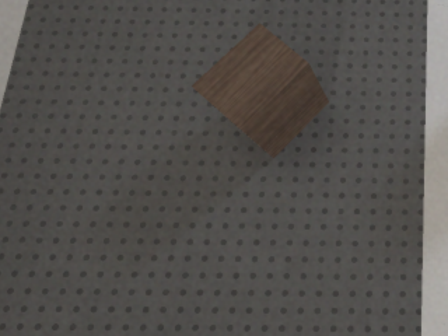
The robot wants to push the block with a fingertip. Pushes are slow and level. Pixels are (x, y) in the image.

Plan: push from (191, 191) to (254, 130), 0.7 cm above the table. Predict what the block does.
It slides along with almost no turn.
